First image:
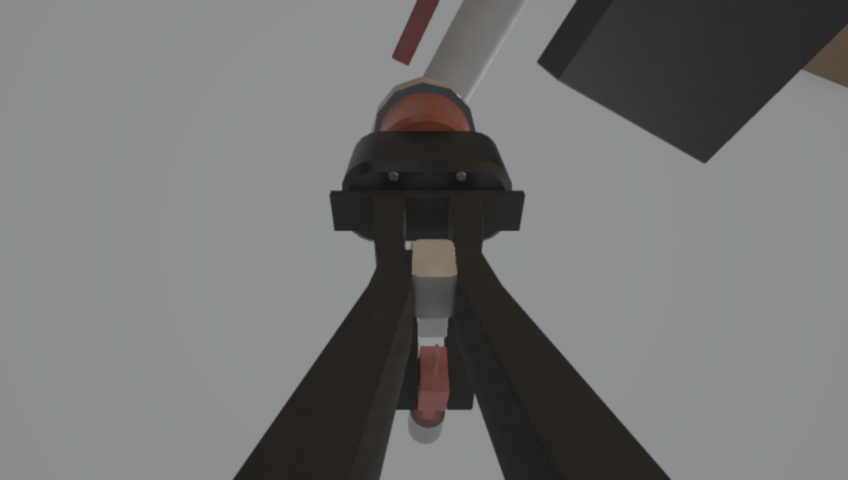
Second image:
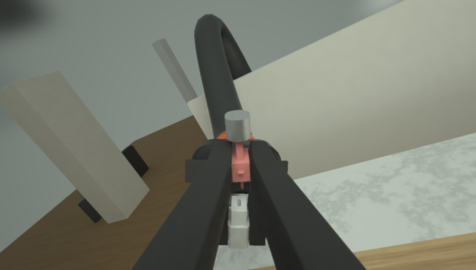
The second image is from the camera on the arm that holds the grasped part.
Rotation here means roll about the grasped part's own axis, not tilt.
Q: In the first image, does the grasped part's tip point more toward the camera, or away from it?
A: toward
